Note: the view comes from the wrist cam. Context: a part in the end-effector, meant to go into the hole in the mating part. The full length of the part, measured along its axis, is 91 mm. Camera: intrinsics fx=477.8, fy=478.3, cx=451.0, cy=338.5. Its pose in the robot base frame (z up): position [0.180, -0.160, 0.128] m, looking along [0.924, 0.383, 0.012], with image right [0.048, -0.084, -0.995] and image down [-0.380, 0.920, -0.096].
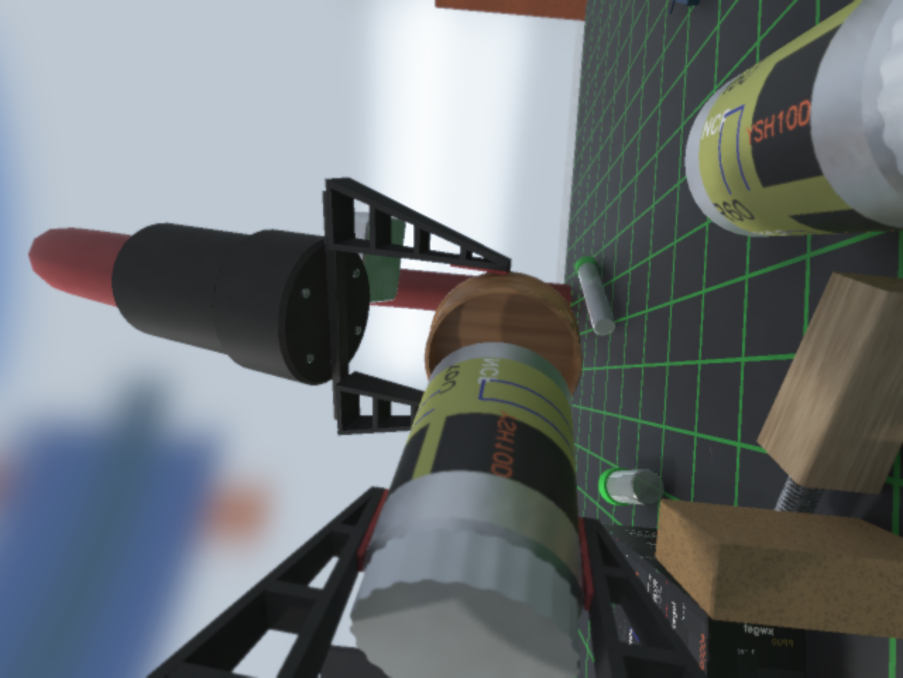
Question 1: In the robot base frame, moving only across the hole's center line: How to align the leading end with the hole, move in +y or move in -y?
-y

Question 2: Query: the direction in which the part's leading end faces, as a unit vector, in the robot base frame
[0.98, -0.16, -0.11]

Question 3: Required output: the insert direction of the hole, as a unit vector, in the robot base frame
[1.00, 0.00, -0.08]

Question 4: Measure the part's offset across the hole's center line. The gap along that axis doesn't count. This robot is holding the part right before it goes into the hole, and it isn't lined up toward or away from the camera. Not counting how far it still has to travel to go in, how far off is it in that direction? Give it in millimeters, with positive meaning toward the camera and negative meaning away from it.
-5.1 mm

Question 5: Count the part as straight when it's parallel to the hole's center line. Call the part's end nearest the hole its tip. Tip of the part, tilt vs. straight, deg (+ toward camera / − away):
9°
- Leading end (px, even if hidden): (497, 400)
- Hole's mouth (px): (501, 364)
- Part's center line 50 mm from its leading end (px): (482, 504)
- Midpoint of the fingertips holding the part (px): (481, 510)
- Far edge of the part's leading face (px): (494, 449)
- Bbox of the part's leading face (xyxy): [433, 344, 565, 450]
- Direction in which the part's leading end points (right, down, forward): [0.17, -0.51, 0.84]
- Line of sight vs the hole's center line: 25 degrees
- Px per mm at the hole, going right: 2.4
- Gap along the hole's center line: 22.9 mm
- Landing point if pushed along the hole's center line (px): (499, 374)
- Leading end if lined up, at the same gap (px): (499, 389)
